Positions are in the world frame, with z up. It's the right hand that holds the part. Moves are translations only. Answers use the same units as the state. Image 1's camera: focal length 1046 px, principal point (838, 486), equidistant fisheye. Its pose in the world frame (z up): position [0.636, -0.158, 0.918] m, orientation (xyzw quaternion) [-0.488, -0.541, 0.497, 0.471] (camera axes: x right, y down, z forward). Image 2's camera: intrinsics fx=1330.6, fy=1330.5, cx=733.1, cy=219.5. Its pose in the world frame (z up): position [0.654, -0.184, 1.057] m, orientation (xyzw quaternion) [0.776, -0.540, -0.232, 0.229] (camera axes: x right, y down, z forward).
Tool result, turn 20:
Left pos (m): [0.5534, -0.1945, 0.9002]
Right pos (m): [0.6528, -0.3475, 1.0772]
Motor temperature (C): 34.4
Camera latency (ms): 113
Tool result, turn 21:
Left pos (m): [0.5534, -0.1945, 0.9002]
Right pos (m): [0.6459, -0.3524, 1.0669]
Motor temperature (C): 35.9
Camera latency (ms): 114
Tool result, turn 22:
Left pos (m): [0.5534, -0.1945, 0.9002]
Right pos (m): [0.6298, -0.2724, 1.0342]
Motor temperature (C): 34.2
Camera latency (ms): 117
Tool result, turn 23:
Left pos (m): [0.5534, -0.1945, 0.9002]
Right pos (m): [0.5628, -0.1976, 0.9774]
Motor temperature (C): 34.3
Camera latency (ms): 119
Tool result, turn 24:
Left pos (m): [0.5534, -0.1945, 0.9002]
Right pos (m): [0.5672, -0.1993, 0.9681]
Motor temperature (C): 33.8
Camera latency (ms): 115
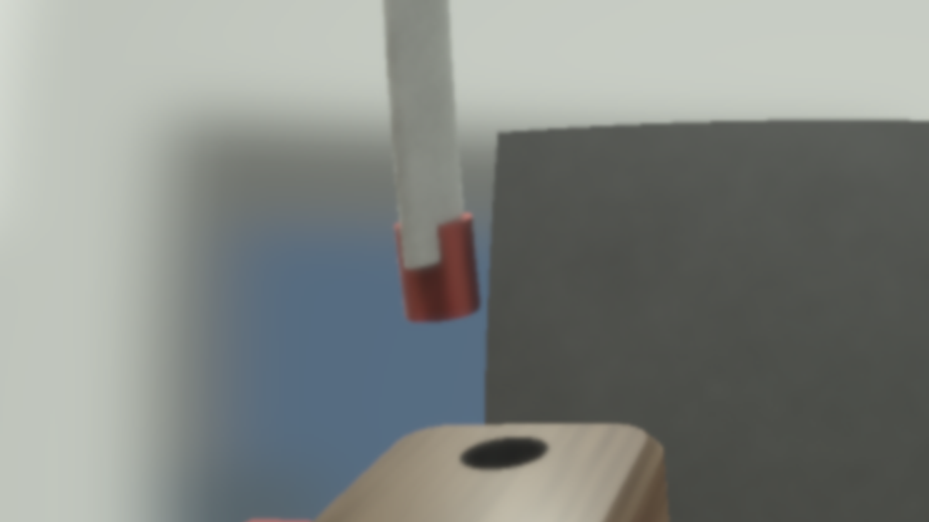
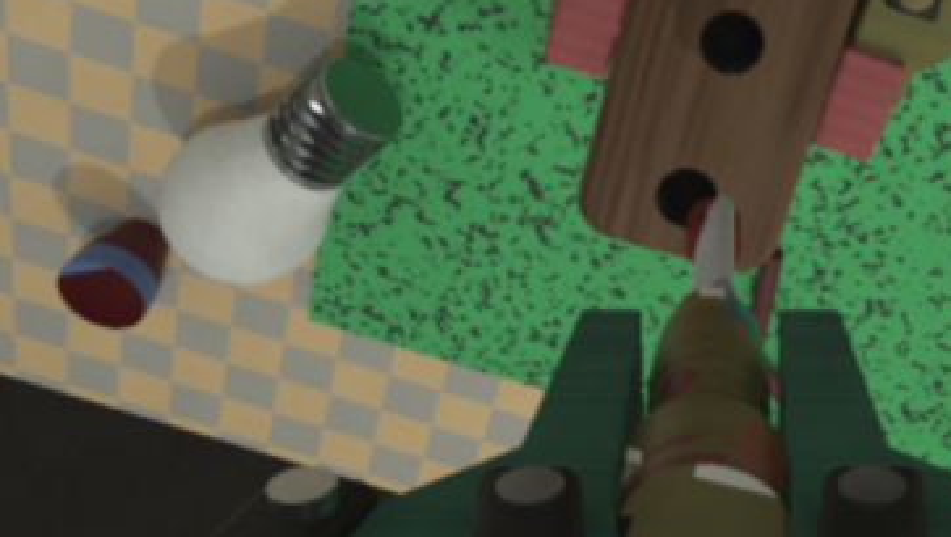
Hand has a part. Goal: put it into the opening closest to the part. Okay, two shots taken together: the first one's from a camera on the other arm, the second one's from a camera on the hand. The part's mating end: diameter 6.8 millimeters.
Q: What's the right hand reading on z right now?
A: 0.9681
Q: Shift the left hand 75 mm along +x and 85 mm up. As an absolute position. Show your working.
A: Now at [0.5534, -0.1945, 0.9002]
Move by [0.0750, 0.0000, 0.0850]
x: 0.5534 + 0.0750 = 0.6284
y: -0.1945 + 0.0000 = -0.1945
z: 0.9002 + 0.0850 = 0.9852
=> [0.6284, -0.1945, 0.9852]
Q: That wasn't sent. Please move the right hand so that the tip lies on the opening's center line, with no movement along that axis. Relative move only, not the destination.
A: [-0.0022, 0.0032, 0.0008]
